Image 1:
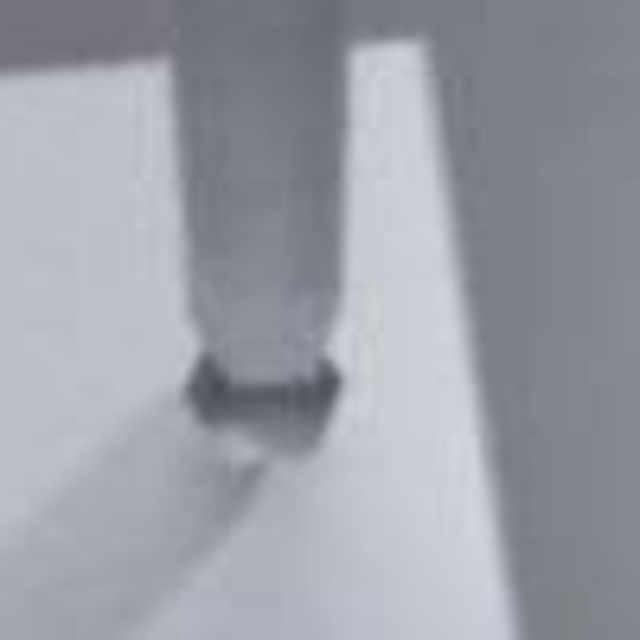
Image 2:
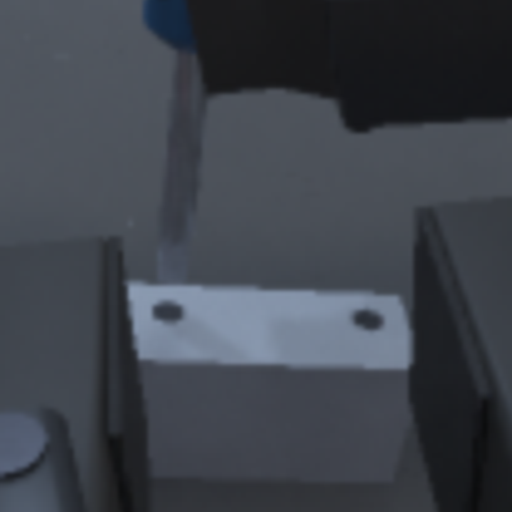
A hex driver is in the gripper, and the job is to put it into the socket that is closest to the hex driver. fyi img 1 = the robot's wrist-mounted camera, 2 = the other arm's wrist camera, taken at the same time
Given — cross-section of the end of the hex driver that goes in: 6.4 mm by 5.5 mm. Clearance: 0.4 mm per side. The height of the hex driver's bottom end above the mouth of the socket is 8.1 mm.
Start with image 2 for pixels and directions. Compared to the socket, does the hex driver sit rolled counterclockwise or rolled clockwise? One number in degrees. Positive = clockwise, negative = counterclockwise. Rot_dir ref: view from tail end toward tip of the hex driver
0
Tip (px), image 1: (265, 319)
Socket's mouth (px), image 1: (264, 387)
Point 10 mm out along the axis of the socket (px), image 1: (262, 302)
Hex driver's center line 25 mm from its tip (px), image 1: (260, 66)
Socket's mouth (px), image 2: (168, 311)
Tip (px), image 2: (171, 277)
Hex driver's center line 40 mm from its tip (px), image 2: (190, 88)
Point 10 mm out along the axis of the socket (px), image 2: (172, 269)
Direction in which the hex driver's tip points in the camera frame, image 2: [-0.07, 0.81, 0.58]
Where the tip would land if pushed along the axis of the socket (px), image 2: (167, 311)
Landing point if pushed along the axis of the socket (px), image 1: (266, 386)
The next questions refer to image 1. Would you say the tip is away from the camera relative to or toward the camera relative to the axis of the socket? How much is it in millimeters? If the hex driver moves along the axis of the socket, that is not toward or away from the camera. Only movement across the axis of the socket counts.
0 mm
